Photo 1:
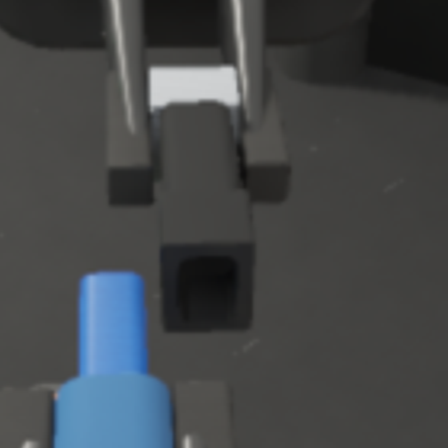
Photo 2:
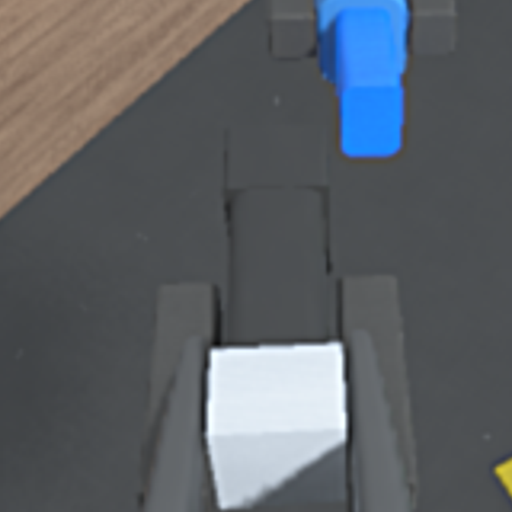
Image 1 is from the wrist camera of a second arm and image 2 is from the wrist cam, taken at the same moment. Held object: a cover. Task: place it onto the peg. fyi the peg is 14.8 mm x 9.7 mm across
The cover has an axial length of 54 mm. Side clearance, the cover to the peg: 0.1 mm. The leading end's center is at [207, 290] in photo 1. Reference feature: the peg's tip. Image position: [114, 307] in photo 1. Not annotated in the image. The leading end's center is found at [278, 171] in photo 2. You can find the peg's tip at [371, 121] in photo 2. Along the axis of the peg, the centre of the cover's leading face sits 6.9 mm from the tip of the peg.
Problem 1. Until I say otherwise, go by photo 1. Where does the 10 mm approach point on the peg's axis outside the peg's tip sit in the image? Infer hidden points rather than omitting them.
[113, 263]
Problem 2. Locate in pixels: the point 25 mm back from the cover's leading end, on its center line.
[199, 196]
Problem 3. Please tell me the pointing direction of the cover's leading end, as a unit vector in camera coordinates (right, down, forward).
[0.06, 0.71, -0.70]
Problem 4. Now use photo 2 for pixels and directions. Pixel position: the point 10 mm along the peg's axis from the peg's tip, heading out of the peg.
[376, 162]
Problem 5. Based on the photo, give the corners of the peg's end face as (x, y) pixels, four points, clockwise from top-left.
[341, 86], [402, 85], [399, 154], [342, 156]
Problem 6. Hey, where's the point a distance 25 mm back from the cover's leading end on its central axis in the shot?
[279, 292]
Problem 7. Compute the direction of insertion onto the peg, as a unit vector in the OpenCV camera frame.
[-0.09, -0.70, 0.71]
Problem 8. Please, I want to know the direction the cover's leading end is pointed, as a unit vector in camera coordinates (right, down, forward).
[-0.08, -0.72, 0.68]
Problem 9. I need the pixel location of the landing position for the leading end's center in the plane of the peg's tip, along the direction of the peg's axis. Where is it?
[278, 143]
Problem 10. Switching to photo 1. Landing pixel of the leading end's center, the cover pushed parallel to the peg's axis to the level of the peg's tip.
[210, 320]
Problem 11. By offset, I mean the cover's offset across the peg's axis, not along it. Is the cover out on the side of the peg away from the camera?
Yes
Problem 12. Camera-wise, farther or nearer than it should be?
Farther
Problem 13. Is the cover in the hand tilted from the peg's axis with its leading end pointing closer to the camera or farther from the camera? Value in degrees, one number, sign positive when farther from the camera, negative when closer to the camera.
-2
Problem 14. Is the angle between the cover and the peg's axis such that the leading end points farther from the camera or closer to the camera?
closer
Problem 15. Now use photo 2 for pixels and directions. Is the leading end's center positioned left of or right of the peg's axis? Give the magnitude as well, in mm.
16 mm left
